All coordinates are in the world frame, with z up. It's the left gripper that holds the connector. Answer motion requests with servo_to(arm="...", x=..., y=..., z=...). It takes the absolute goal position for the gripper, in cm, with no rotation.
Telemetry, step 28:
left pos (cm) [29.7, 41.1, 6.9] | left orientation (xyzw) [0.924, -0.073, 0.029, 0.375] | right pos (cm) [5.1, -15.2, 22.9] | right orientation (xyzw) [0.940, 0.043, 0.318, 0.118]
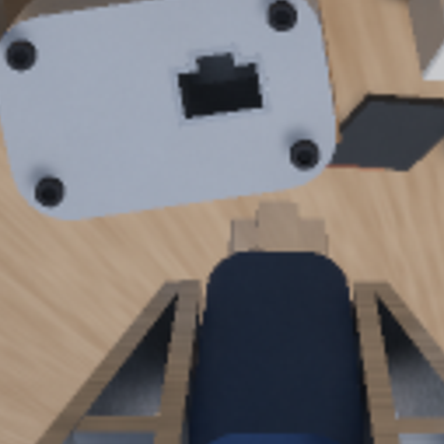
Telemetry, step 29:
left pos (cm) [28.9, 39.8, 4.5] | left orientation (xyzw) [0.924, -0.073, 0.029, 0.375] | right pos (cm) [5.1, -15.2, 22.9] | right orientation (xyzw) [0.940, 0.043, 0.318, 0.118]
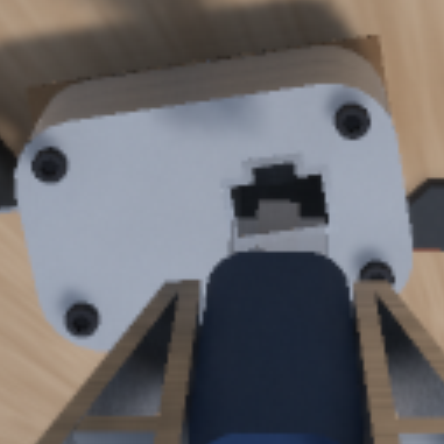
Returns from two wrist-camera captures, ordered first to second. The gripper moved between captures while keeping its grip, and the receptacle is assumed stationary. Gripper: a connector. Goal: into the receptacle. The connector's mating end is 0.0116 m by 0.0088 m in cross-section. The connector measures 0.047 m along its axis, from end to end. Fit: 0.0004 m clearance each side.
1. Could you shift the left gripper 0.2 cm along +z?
servo_to(arm="left", x=28.9, y=39.8, z=4.7)
